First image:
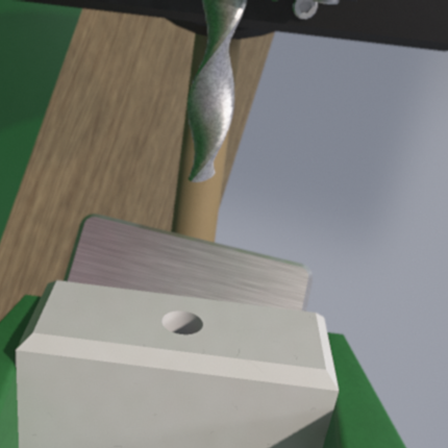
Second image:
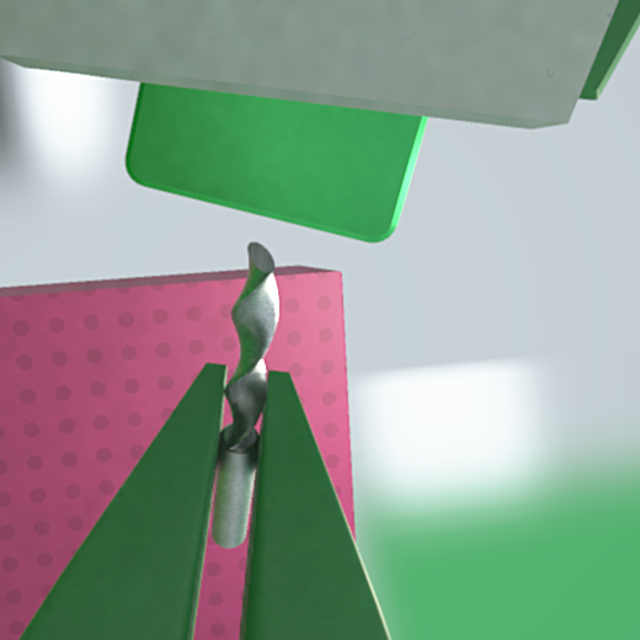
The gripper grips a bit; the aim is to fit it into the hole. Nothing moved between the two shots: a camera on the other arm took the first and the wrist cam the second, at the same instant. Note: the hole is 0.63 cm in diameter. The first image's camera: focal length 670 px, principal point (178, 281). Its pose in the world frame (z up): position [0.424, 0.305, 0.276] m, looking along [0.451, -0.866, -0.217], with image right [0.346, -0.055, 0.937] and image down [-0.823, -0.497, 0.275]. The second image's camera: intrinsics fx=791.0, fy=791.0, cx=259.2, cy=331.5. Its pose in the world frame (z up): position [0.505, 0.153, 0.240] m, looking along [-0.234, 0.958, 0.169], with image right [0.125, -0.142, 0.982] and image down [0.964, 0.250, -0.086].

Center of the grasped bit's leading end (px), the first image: (201, 175)
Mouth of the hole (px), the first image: (182, 322)
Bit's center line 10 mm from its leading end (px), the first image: (211, 98)
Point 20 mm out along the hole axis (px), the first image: (197, 202)
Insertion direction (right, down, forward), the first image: [-0.10, 0.85, 0.51]
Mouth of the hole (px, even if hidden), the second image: (283, 57)
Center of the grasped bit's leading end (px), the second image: (261, 257)
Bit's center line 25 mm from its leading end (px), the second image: (244, 399)
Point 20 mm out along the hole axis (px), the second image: (262, 235)
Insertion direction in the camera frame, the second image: [0.09, -0.71, -0.70]
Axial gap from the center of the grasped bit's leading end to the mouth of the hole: 25 mm
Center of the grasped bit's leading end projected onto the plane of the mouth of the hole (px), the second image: (286, 46)
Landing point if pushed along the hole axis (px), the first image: (182, 330)
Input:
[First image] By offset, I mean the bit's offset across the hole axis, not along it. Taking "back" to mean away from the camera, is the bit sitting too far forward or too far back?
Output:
too far forward
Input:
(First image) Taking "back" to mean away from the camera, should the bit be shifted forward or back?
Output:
back
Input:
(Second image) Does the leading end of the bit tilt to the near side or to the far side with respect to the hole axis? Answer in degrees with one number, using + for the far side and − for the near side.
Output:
0
